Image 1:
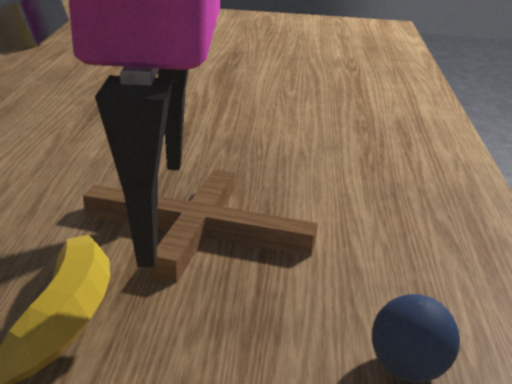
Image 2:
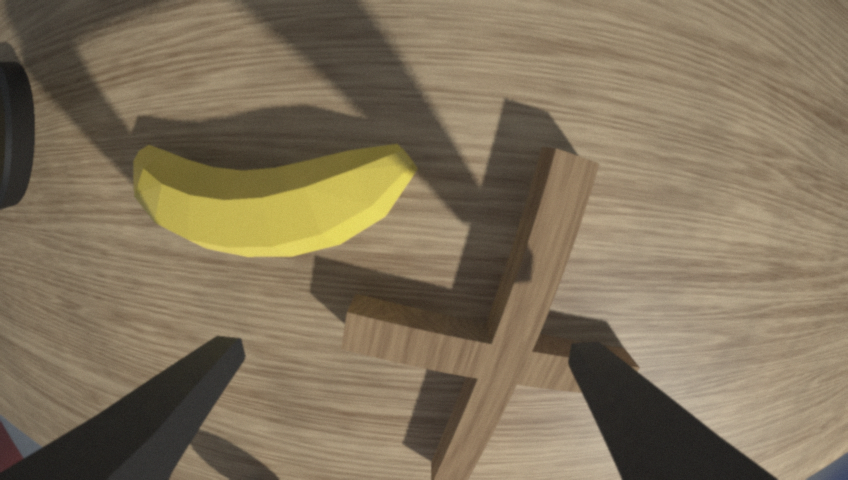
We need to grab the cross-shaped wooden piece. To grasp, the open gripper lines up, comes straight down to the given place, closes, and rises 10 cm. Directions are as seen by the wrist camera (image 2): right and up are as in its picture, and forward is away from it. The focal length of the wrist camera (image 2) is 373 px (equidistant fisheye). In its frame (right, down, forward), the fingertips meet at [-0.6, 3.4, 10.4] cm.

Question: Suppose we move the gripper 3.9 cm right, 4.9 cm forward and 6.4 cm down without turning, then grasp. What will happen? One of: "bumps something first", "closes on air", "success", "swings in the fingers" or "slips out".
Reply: success

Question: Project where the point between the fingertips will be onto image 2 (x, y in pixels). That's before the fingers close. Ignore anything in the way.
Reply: [494, 450]

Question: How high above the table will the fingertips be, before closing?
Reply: 0.4 cm

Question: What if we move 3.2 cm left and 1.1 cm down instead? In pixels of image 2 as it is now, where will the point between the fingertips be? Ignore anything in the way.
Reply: [298, 385]

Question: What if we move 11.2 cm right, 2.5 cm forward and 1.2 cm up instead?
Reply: [679, 293]

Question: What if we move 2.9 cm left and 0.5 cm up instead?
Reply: [303, 337]

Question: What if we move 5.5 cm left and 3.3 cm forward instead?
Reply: [269, 324]

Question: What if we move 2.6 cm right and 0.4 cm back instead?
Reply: [491, 360]
